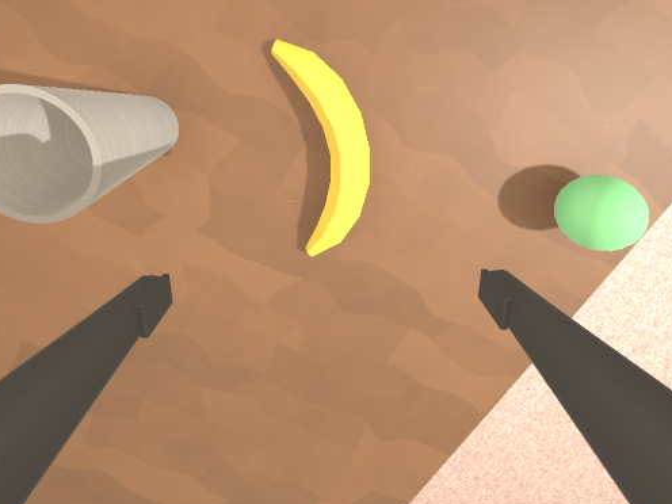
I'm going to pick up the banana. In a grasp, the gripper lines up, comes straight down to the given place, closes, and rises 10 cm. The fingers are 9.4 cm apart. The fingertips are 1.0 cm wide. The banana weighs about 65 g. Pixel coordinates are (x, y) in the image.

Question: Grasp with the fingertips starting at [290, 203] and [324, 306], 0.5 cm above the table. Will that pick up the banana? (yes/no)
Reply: no
